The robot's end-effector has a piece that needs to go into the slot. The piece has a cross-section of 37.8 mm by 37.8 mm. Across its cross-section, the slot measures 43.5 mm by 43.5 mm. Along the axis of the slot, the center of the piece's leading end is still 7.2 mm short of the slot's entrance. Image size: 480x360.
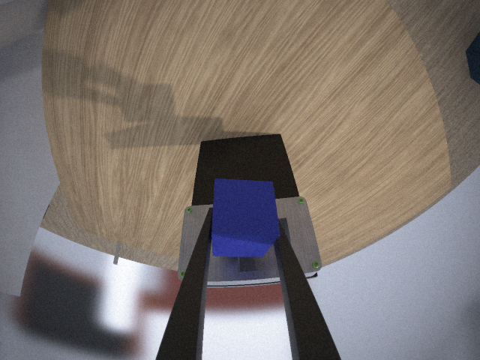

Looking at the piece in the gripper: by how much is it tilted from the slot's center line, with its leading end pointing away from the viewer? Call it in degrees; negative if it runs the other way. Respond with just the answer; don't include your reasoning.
3
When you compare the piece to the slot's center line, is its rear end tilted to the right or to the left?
Right
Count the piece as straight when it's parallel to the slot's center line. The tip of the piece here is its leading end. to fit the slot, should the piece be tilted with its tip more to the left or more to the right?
right
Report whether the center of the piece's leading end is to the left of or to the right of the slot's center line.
Left
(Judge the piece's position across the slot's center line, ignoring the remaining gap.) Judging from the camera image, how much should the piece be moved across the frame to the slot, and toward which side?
20 mm toward the right
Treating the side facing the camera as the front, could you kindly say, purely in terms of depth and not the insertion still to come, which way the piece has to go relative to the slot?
Toward the front
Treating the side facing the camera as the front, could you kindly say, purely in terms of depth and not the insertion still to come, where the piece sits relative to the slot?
Behind it
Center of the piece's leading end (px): [237, 234]
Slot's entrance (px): [264, 243]
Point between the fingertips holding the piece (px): [241, 210]
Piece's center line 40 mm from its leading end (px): [244, 209]
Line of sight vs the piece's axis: 23 degrees
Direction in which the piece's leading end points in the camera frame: [-0.12, 0.61, 0.78]
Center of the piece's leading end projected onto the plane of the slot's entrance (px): [238, 237]
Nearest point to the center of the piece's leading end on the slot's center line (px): [264, 240]
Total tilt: 12 degrees
